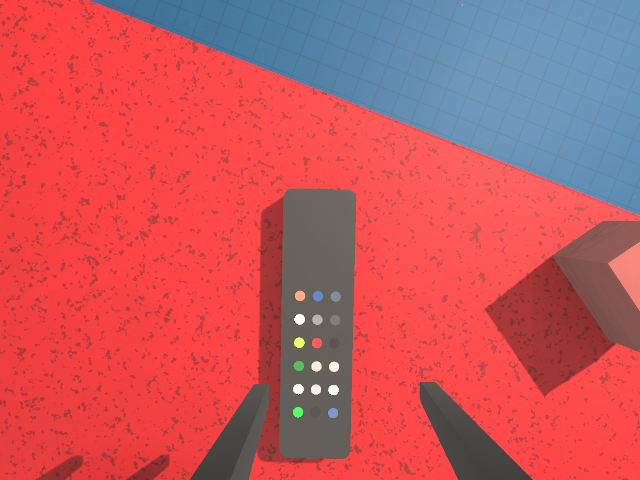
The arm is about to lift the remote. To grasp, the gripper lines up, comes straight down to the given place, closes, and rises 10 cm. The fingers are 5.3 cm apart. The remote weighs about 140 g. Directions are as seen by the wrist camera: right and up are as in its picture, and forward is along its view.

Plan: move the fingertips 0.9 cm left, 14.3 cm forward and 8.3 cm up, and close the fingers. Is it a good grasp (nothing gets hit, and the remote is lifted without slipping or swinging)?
Yes

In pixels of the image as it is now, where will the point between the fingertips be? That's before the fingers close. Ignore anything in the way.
[319, 197]

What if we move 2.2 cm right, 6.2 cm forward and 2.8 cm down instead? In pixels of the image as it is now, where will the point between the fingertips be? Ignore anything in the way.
[381, 401]

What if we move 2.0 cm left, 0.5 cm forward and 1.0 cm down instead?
[287, 415]

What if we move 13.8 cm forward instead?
[332, 317]
